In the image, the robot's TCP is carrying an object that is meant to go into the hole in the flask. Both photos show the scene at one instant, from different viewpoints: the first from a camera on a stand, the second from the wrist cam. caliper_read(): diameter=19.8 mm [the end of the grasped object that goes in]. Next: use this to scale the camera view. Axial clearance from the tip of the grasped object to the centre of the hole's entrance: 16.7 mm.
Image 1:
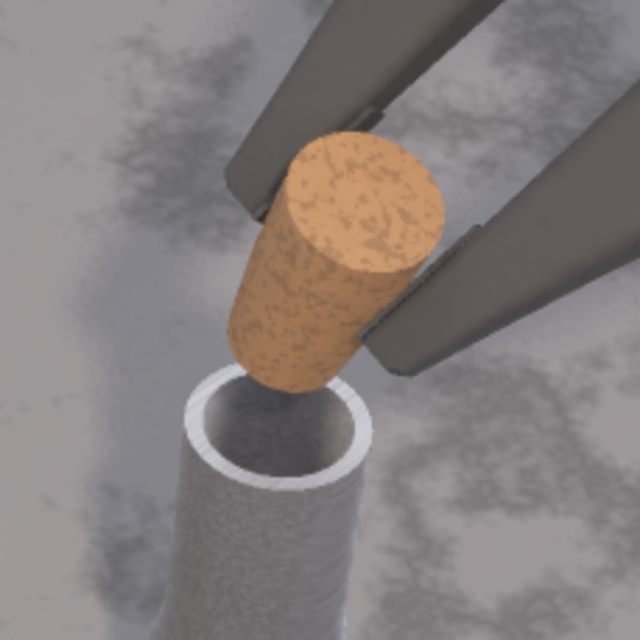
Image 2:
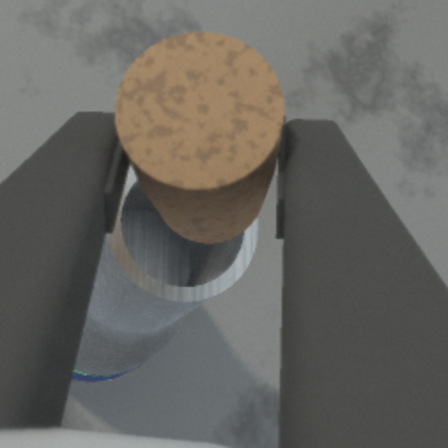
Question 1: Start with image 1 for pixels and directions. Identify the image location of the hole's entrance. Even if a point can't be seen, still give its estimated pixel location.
[278, 423]
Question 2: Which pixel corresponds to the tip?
[286, 339]
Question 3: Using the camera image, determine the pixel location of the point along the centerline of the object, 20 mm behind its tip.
[332, 259]
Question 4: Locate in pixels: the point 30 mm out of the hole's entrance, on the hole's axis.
[300, 258]
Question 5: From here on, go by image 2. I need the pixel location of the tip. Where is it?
[210, 190]
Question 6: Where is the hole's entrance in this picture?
[183, 223]
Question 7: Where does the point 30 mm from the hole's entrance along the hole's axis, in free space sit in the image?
[239, 175]
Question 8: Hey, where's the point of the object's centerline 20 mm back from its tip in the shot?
[204, 145]
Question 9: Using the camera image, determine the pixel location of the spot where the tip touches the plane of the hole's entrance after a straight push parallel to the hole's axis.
[181, 215]
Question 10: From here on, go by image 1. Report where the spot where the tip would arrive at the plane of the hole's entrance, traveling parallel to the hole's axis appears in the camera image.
[274, 429]
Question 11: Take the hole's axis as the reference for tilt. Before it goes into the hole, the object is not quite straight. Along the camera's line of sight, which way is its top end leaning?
Toward the camera
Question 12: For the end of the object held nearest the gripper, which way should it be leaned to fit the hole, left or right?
left
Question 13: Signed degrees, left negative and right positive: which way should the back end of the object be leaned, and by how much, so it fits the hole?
-13°
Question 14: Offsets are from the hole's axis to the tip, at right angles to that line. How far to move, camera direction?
1.2 mm away from the camera.
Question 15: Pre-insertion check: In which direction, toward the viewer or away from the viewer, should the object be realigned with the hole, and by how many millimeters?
Away from the viewer, 1.2 mm
